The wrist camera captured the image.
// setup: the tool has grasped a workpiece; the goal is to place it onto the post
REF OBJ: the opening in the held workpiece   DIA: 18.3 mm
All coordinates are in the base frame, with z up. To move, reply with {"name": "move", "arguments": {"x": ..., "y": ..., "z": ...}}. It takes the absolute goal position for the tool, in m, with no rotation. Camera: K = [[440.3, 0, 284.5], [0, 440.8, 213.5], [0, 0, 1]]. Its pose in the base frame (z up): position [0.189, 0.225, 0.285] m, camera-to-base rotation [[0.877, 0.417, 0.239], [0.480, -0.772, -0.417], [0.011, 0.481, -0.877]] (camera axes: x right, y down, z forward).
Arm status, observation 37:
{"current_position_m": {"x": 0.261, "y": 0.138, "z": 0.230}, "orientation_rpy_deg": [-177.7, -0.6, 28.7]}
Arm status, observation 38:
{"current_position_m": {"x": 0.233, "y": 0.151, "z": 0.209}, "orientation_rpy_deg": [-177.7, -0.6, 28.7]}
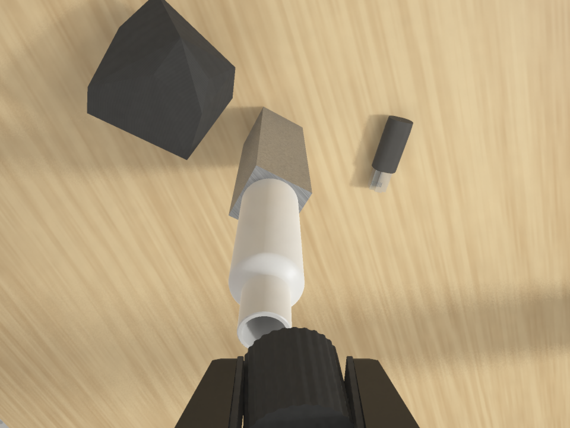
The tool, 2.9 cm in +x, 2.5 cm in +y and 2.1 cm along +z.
{"name": "move", "arguments": {"x": 0.262, "y": 0.176, "z": 0.230}}
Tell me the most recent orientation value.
[-177.7, -0.6, 28.7]
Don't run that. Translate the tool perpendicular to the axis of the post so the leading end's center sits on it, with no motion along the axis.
{"name": "move", "arguments": {"x": 0.230, "y": 0.141, "z": 0.209}}
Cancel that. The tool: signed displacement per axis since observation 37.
{"x": -0.028, "y": 0.013, "z": -0.021}
